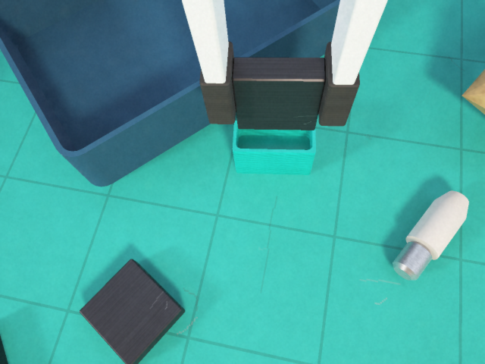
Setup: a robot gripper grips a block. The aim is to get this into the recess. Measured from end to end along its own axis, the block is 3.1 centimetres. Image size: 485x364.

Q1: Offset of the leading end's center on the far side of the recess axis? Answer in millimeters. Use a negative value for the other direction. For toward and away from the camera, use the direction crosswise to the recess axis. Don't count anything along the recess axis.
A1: -3.5
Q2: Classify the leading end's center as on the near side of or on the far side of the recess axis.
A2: near side
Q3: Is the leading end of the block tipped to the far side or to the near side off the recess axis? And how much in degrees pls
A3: 0 deg
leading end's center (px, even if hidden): [276, 120]
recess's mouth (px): [274, 136]
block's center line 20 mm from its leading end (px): [277, 88]
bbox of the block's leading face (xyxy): [239, 110, 313, 129]
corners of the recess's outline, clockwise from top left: [237, 123], [312, 124], [312, 150], [235, 148]
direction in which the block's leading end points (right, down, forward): [0.05, 0.38, 0.92]
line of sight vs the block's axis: 31 deg
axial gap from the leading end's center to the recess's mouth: 19.0 mm
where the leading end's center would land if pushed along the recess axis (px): [275, 143]
